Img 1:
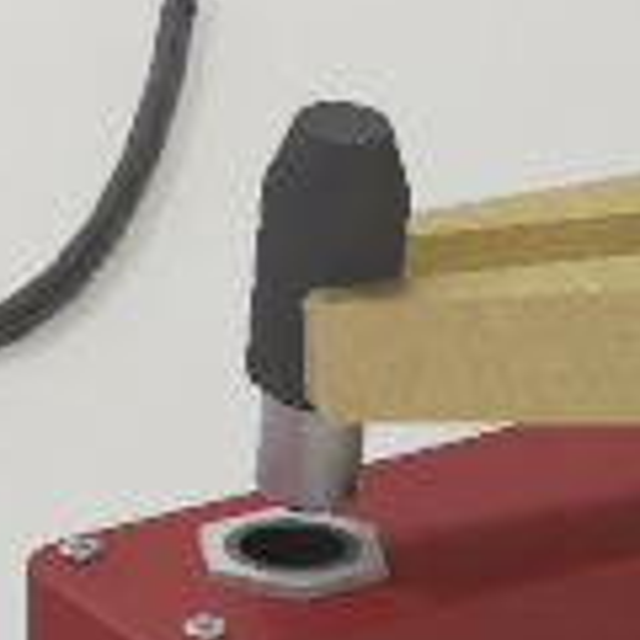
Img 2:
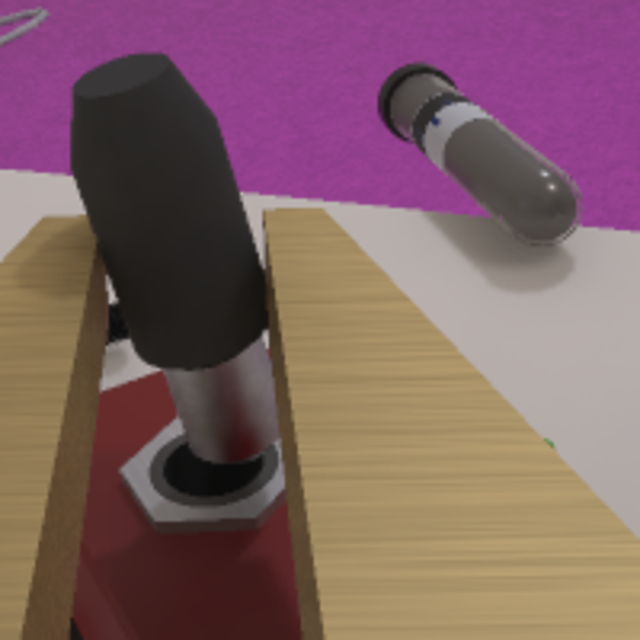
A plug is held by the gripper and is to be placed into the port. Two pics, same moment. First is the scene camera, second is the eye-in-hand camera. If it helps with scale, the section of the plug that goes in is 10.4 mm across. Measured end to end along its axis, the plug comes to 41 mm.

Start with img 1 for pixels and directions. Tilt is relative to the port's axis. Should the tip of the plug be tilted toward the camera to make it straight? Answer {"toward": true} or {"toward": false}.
{"toward": true}
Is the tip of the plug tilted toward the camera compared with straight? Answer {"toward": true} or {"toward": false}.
{"toward": false}
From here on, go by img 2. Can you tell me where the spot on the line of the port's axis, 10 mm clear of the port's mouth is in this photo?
[199, 380]
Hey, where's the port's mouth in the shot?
[213, 464]
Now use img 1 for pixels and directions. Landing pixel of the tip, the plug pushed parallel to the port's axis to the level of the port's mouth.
[304, 531]
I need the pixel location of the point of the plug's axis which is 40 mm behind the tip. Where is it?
[342, 134]
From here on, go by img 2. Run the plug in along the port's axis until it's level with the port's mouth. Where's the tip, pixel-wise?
[246, 472]
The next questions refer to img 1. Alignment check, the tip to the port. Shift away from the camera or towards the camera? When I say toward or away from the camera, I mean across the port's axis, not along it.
Towards
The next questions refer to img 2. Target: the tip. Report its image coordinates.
[241, 439]
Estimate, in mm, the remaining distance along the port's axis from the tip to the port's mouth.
3.9 mm
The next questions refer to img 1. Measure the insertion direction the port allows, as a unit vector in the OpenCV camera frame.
[0.01, 0.95, 0.31]
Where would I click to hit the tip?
[305, 495]
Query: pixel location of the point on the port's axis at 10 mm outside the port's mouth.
[294, 452]
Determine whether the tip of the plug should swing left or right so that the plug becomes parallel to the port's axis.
Right
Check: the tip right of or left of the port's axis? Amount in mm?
Right, 1.2 mm
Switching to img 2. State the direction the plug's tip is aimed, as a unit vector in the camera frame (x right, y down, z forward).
[0.29, 0.91, 0.31]
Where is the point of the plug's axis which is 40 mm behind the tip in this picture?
[125, 86]
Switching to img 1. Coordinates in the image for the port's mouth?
[292, 546]
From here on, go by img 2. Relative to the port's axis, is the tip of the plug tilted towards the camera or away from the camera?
Away
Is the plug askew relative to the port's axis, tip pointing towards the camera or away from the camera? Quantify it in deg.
Away, 2°
